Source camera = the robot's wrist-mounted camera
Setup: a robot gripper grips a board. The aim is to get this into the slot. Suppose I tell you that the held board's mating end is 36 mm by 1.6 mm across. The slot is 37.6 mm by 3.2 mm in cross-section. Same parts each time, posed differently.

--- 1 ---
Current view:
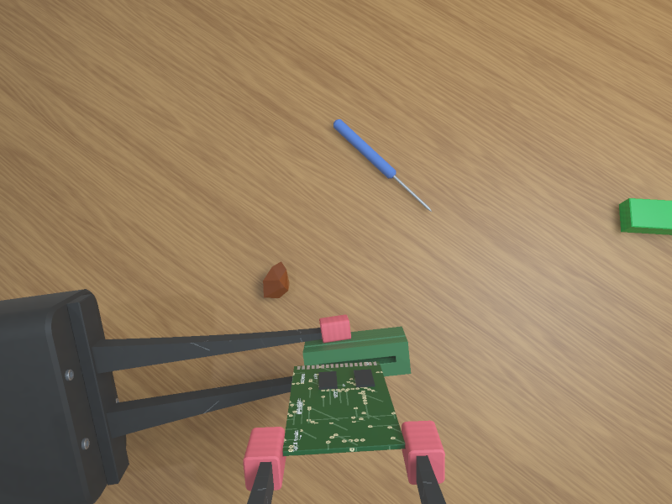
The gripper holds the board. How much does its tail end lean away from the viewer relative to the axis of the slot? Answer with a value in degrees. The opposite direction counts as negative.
-1
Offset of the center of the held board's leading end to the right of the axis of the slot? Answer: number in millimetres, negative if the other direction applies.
-9.2
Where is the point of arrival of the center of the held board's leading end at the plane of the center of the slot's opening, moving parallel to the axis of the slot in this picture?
(337, 342)
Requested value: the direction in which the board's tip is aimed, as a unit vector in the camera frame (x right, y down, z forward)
[-0.03, -0.16, 0.99]

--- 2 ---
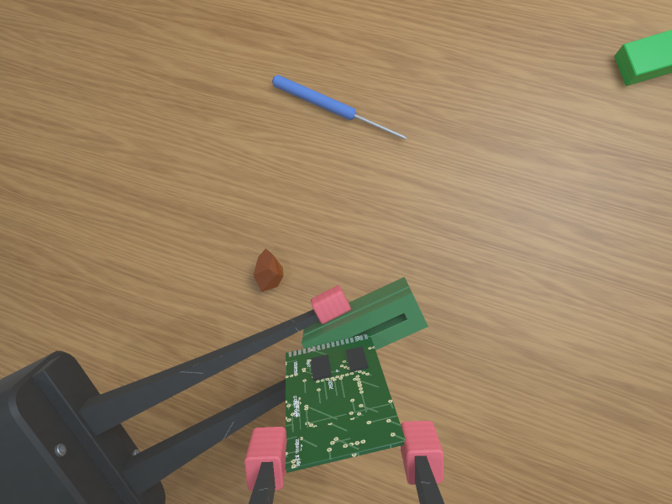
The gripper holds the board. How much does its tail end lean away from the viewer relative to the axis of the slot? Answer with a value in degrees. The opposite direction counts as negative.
6
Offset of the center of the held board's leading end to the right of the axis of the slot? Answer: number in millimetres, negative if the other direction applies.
-15.5
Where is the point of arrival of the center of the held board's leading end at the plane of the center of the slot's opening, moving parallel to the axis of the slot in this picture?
(328, 342)
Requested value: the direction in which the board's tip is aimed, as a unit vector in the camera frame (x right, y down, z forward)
[-0.10, -0.34, 0.93]

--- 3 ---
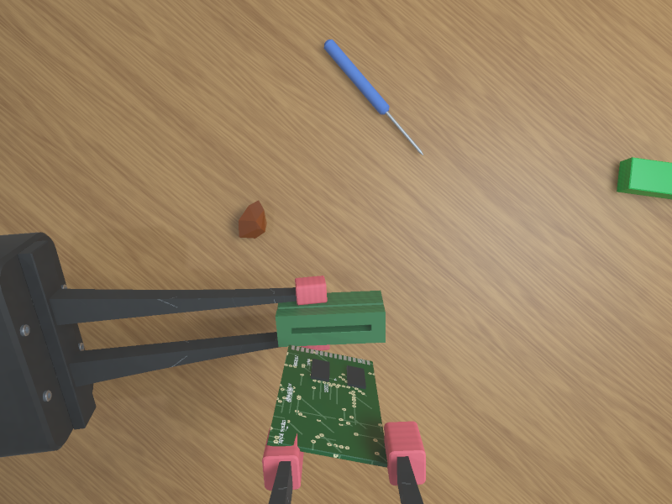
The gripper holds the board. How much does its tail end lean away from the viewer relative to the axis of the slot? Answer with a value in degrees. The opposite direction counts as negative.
-7
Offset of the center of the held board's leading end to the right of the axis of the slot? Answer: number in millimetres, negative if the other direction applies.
-0.2
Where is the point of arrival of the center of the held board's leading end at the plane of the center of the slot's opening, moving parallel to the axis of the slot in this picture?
(330, 325)
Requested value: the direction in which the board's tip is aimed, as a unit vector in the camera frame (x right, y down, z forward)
[0.00, -0.26, 0.97]

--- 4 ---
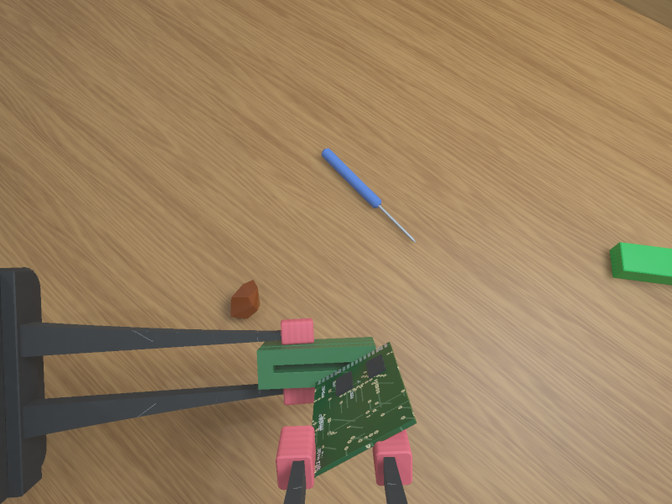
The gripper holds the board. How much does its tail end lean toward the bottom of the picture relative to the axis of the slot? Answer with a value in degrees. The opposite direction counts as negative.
10
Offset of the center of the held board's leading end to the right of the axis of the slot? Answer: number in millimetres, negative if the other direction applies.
15.3
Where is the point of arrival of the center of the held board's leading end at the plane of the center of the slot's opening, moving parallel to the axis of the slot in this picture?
(352, 362)
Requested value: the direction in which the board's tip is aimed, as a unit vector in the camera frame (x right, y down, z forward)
[0.00, -0.17, 0.99]
